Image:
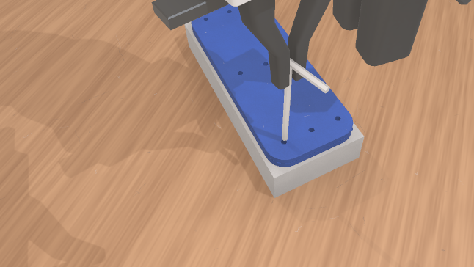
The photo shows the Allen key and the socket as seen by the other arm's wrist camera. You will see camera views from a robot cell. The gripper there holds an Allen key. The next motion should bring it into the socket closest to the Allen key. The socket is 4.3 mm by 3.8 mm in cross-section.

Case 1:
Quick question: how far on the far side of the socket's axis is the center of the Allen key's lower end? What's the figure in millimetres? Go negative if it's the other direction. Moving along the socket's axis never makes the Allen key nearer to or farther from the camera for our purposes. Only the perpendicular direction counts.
1.1
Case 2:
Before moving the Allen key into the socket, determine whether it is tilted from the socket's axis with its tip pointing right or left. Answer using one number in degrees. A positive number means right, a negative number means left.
-1
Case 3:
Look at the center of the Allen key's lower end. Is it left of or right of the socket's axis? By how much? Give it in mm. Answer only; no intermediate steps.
0.5 mm right
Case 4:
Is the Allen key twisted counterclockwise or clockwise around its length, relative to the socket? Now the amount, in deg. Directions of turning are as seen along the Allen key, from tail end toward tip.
Unclear from this view: probably between 0° and 46° counterclockwise. A closer look or another angle would help.
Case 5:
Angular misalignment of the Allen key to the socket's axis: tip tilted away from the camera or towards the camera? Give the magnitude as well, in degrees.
3° away
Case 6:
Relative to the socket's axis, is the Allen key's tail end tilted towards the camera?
Yes
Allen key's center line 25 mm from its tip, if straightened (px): (285, 115)
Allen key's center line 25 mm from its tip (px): (286, 117)
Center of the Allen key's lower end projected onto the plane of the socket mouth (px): (284, 140)
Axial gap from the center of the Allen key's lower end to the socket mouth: 2.2 mm
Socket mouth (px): (283, 141)
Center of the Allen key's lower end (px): (284, 138)
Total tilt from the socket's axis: 3°
